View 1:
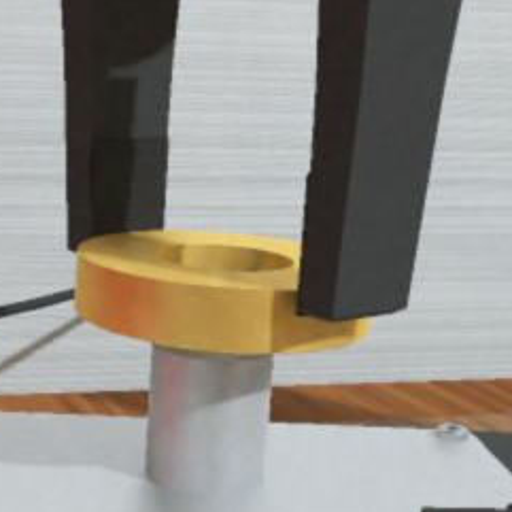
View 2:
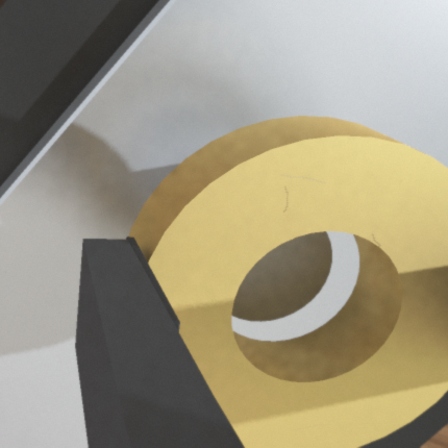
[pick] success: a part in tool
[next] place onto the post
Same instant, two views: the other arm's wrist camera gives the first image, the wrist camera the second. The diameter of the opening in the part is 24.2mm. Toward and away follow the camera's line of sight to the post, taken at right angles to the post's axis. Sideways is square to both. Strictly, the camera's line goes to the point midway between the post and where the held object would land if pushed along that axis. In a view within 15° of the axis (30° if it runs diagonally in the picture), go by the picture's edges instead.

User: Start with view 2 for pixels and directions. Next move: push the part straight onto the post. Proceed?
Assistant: Yes. It's lined up and straight, so guide it straight on.
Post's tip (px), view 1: [212, 345]
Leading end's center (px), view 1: [219, 315]
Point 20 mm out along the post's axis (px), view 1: [220, 234]
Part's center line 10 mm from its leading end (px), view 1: [223, 260]
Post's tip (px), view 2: [266, 264]
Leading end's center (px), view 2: [282, 273]
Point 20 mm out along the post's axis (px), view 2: [328, 332]
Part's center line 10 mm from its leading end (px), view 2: [314, 307]
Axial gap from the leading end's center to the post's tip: 5 mm
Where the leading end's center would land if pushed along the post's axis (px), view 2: [267, 258]
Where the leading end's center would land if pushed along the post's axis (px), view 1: [217, 345]
